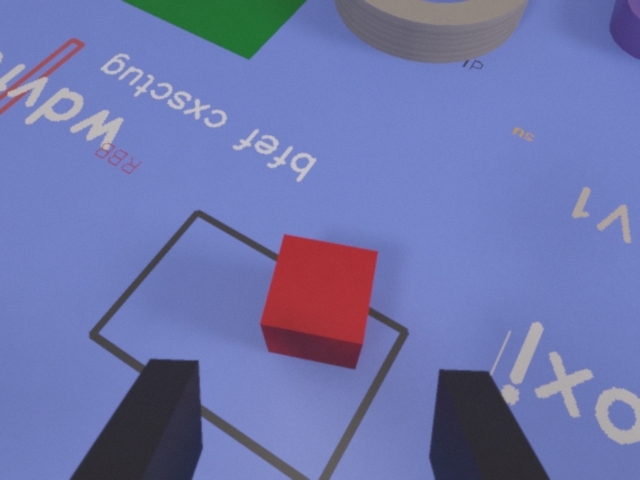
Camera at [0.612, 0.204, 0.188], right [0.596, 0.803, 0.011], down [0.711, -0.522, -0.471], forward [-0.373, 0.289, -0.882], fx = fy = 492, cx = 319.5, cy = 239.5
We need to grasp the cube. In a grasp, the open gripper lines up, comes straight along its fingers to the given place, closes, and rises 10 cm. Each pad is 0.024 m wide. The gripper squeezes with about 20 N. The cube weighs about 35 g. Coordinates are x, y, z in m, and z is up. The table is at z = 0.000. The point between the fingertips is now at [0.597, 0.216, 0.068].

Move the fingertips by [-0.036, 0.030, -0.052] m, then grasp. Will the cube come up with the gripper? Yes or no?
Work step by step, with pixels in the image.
Open fingertips: [252, 298] and [398, 303]
Their height above the table: 0.016 m
Way in: clear.
The fingers overlap it by 0.027 m from their tips.
Width at the pads: 0.036 m
Once gripped, the pads press on it head-on.
Weight: about 35 g
Center of mass: [320, 303]
The pads can hold that.
Answer: Yes
